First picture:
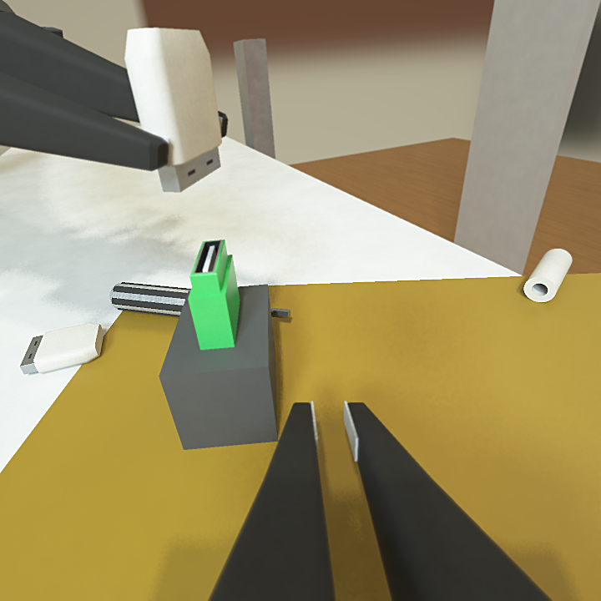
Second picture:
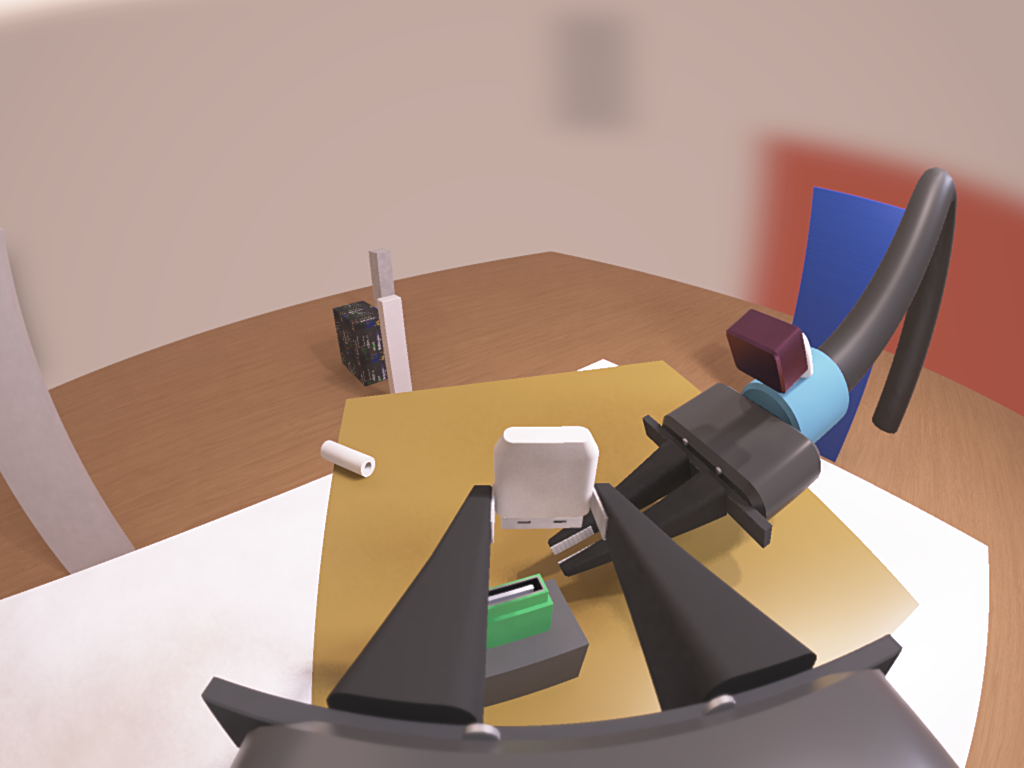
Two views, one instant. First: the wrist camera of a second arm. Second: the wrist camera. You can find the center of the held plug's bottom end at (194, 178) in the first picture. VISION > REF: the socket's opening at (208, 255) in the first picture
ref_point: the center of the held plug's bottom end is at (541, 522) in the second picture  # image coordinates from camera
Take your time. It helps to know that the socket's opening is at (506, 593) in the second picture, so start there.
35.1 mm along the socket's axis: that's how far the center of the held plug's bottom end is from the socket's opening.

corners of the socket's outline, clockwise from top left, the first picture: (205, 242), (220, 240), (212, 271), (194, 273)
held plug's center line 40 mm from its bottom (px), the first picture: (166, 31)
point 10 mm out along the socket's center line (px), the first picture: (204, 233)
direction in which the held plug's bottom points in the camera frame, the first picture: [0.05, 0.84, 0.55]
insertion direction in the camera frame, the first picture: [0.07, 0.85, 0.53]
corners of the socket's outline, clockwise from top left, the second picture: (468, 595), (537, 577), (543, 589), (473, 609)
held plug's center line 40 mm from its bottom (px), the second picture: (547, 435)
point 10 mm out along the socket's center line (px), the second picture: (505, 579)
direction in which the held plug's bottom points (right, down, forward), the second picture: [0.00, 0.90, 0.44]
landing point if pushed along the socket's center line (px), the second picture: (537, 576)
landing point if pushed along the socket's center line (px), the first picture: (213, 271)
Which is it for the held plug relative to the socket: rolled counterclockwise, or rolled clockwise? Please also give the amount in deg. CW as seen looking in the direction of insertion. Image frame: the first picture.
clockwise, 18°
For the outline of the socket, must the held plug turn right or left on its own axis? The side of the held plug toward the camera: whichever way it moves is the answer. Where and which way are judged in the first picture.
right
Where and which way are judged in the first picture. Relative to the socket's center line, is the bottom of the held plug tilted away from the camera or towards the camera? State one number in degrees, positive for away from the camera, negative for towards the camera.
1
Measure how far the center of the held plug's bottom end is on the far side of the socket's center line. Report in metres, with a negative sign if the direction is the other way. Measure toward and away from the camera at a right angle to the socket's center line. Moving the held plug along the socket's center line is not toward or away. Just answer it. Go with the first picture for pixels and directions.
-0.0158
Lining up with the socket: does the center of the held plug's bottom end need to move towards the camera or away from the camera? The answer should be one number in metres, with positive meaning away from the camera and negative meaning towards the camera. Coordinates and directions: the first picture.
0.0158
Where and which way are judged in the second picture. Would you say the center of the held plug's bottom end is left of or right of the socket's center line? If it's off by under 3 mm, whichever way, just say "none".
right
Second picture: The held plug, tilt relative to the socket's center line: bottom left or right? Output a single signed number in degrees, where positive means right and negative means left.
-1
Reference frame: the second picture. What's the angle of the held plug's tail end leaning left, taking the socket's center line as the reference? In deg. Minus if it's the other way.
-1
